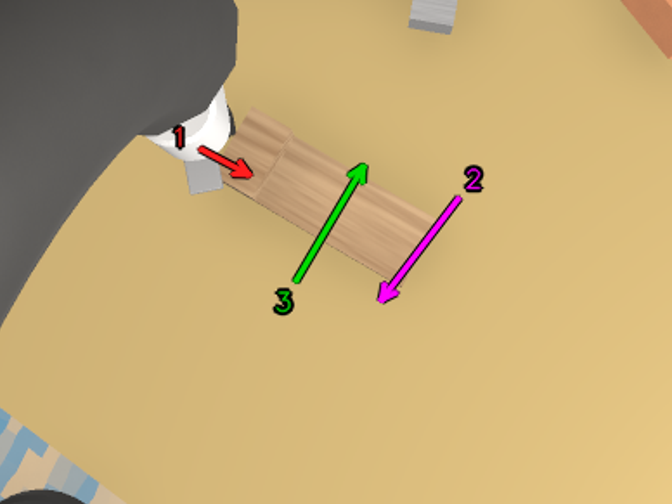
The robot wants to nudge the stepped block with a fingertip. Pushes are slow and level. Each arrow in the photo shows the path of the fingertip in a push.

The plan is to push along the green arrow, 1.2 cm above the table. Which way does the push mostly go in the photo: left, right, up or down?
up

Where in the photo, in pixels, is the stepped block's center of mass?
(308, 188)

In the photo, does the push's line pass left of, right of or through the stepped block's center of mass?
Right of it

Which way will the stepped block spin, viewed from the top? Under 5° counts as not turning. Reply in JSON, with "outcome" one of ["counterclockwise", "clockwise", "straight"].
{"outcome": "counterclockwise"}
